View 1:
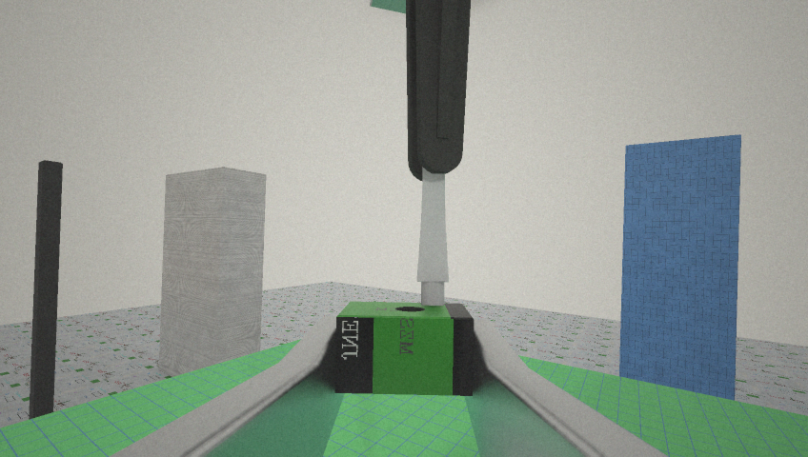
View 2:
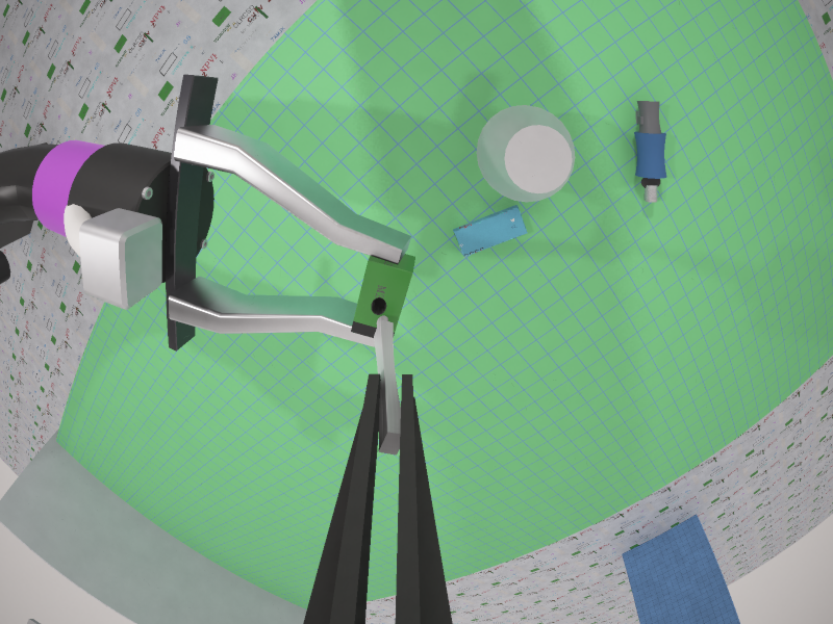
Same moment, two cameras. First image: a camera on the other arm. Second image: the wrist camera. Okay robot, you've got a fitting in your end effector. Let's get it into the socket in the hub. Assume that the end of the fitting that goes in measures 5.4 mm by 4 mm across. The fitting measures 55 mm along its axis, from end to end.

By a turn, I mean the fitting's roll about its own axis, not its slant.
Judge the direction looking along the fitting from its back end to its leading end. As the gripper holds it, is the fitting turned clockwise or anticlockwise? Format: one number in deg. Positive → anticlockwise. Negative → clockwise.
-20
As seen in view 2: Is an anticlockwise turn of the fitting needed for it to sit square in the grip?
Yes
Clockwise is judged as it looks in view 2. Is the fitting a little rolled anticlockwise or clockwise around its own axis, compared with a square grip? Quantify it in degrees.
Clockwise, 20°
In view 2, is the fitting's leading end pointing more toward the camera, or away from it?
Away
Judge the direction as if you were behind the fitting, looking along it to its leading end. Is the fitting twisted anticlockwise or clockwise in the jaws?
Clockwise
